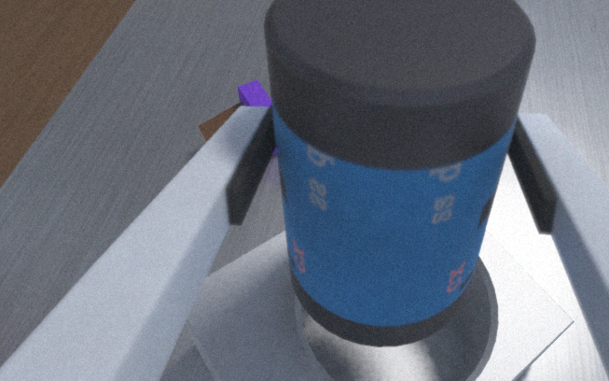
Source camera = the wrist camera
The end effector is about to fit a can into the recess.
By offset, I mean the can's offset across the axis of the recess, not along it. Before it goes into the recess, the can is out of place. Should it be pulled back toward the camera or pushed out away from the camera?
Pulled back

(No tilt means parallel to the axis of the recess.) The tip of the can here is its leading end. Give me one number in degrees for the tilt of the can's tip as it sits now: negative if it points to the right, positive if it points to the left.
-5°

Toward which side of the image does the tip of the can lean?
Right

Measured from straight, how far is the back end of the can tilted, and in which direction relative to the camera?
7°, away from the camera

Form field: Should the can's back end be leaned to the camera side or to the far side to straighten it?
The back end should be leaned 7° to the camera side.

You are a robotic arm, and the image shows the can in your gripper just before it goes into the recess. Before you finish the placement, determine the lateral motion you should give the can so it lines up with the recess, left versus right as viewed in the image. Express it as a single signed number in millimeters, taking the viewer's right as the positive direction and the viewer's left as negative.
+8 mm

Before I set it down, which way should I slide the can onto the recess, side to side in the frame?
Right

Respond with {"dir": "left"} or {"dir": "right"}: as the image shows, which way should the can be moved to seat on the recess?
{"dir": "right"}
